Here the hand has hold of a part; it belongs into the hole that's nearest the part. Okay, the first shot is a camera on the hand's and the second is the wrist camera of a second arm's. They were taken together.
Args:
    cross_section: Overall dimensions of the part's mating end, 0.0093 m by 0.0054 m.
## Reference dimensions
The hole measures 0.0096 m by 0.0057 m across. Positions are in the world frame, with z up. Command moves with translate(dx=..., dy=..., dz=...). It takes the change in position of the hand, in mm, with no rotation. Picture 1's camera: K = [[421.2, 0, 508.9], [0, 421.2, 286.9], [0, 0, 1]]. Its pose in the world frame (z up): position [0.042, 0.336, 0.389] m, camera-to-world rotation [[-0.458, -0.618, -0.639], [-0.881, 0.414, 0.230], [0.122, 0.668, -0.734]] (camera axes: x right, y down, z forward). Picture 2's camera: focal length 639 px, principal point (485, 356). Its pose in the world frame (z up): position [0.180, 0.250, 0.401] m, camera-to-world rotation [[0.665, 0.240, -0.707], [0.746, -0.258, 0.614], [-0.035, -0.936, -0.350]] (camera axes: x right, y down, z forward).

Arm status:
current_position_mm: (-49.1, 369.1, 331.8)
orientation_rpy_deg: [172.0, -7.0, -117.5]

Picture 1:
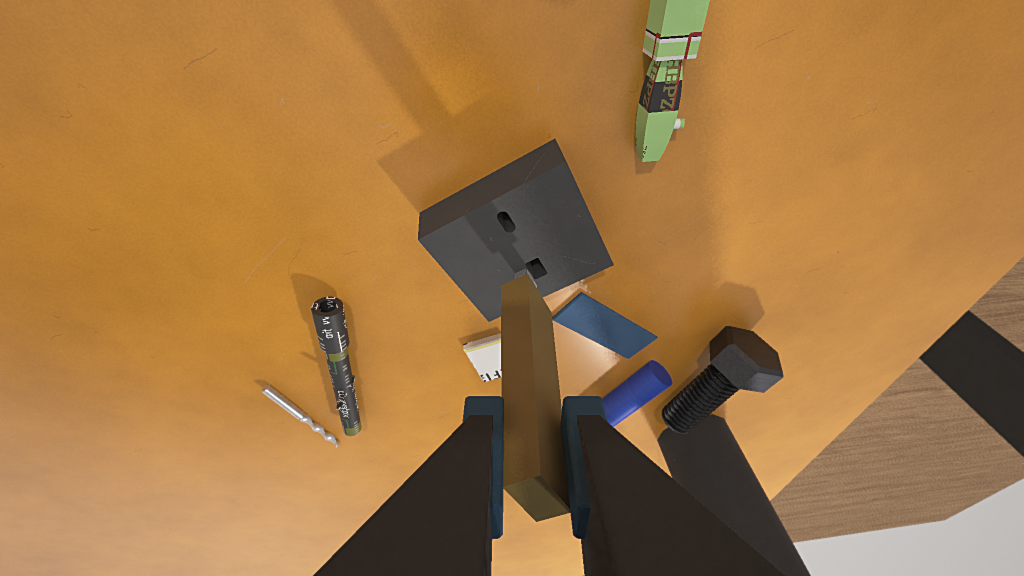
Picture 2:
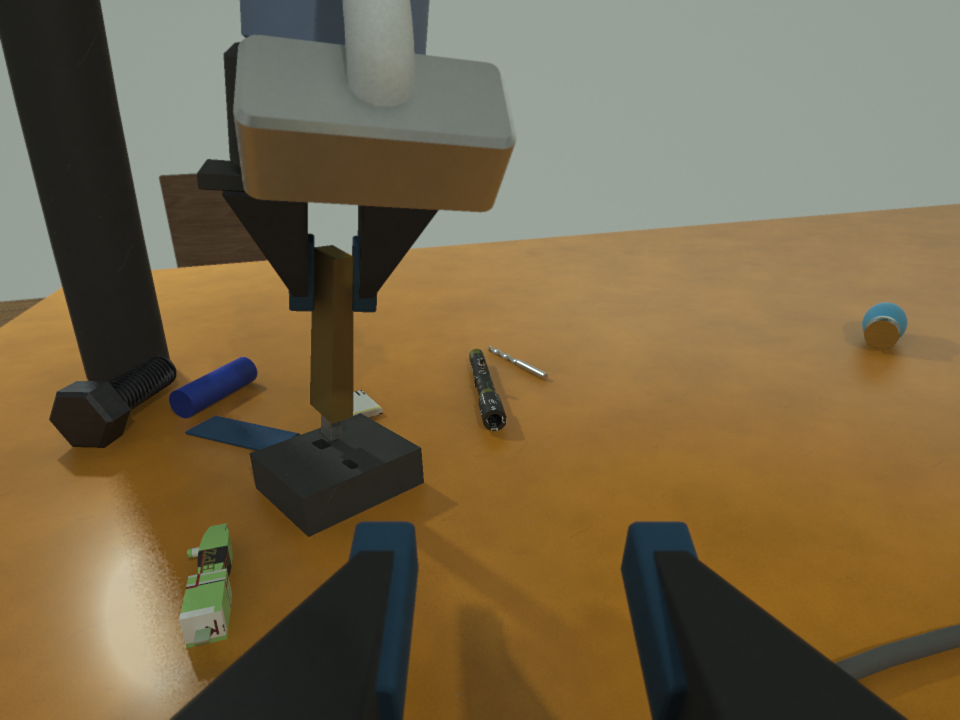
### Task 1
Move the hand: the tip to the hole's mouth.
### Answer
translate(dx=0.2, dy=-5.2, dz=-2.8)
